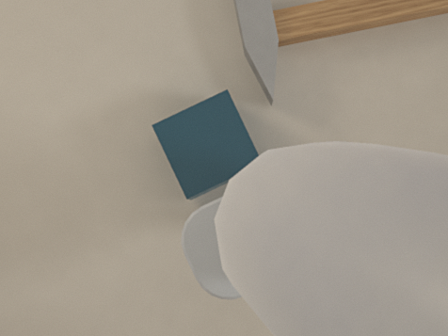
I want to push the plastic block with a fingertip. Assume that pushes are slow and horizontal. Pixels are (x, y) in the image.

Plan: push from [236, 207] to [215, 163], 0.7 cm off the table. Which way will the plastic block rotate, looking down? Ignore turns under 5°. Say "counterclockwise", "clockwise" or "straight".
straight
